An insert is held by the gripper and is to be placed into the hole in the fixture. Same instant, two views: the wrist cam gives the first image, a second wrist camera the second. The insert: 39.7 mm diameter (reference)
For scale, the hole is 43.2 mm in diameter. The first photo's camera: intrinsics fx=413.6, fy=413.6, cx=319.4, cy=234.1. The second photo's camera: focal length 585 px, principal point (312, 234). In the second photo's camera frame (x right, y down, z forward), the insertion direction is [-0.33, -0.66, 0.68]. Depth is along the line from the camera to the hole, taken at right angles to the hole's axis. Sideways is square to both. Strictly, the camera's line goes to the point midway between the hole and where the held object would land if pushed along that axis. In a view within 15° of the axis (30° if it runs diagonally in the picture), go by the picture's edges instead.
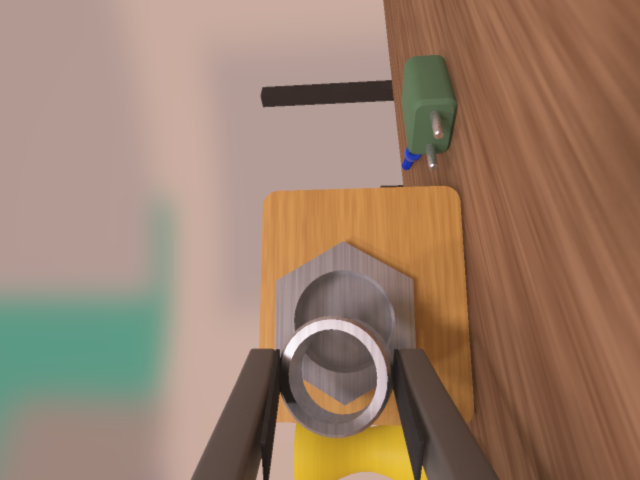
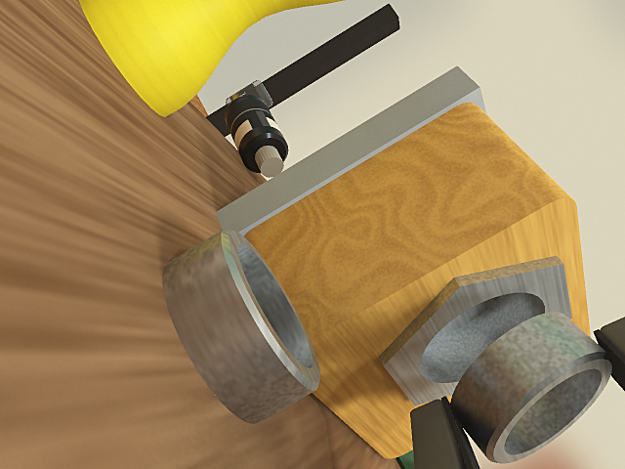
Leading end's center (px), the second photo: (511, 368)
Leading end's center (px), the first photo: (341, 370)
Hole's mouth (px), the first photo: (343, 320)
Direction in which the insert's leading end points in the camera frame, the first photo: [0.25, 0.19, 0.95]
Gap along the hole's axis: 19.5 mm
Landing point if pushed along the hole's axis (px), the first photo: (343, 364)
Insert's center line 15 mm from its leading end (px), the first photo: (331, 375)
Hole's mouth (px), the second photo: (483, 340)
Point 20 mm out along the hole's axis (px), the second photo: (519, 394)
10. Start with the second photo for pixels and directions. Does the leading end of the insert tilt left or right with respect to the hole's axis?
Left
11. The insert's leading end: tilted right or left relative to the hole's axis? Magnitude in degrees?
Left, 9°
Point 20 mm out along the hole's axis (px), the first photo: (341, 320)
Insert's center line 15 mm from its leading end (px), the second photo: (552, 412)
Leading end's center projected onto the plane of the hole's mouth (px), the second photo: (473, 313)
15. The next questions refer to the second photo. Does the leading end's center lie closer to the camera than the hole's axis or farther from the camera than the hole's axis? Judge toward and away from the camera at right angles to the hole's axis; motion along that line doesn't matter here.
Closer
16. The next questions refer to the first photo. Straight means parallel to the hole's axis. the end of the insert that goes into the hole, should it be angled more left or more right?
left
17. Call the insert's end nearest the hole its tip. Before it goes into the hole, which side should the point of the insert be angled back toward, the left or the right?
It should be angled back toward the left.
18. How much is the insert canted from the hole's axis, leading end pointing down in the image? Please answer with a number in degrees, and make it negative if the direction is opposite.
+1
